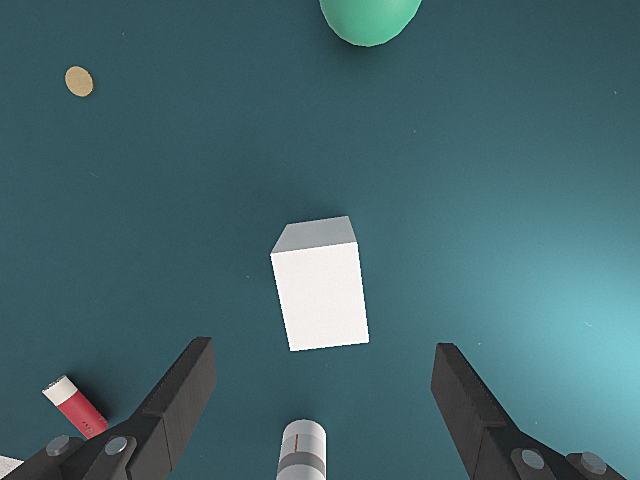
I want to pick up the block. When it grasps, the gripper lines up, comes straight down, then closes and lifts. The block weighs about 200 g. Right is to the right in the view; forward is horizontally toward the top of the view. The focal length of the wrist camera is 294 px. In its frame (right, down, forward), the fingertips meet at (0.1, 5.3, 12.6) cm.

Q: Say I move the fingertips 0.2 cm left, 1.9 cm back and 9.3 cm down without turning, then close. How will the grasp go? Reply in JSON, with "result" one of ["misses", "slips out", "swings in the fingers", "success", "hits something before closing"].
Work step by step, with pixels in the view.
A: Open fingertips: (259, 297) and (383, 300)
Their height above the table: 2.8 cm
Way in: clear.
The fingers overlap it by 4.4 cm from their tips.
Width at the pads: 5.0 cm
Once gripped, the pads press on it head-on.
Weight: about 200 g
Center of mass: (322, 275), 2.5 cm horizontally from the middle of where it's gripped
The pads can hold that.
Answer: {"result": "success"}

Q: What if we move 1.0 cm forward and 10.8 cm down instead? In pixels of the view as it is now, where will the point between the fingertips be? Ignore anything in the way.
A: (325, 256)

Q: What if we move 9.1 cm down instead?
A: (324, 277)

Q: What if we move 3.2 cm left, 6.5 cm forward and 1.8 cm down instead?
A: (248, 205)

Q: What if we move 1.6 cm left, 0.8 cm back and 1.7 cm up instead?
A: (281, 410)
